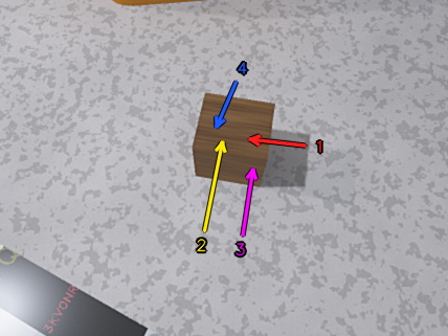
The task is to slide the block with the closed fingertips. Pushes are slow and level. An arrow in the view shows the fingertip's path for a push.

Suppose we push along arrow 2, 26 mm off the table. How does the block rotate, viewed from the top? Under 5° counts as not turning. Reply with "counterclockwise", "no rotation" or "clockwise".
clockwise
